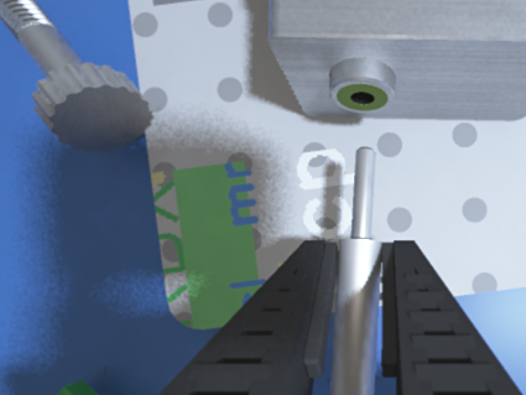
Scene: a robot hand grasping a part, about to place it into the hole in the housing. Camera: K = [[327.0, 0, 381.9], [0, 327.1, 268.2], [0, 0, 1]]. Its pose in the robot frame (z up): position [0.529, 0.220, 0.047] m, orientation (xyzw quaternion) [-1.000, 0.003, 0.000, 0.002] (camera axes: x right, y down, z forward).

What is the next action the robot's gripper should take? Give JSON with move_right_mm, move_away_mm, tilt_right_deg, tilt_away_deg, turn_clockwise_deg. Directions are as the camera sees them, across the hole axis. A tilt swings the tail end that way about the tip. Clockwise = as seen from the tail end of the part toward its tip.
{"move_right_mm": -0.9, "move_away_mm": 0.2, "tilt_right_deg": 2, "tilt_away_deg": 0, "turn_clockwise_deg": 0}

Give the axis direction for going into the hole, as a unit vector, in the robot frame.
[0.03, 1.00, 0.00]

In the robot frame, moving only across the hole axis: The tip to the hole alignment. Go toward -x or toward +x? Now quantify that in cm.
-x, 0.09 cm

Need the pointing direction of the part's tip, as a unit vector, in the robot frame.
[0.06, 1.00, 0.00]

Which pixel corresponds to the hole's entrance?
[362, 98]

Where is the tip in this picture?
[365, 149]

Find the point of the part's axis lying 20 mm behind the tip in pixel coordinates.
[360, 251]

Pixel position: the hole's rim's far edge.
[362, 104]

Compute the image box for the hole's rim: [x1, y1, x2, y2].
[350, 91, 374, 104]

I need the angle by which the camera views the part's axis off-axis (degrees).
70.2 deg

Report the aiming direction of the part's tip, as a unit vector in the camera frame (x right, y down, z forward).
[0.06, -1.00, 0.00]

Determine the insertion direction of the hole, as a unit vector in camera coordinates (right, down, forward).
[0.02, -1.00, 0.00]

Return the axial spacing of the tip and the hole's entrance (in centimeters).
1.01 cm

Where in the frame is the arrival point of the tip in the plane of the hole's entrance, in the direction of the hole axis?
[366, 97]

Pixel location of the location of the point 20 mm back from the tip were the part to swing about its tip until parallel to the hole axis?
[364, 251]
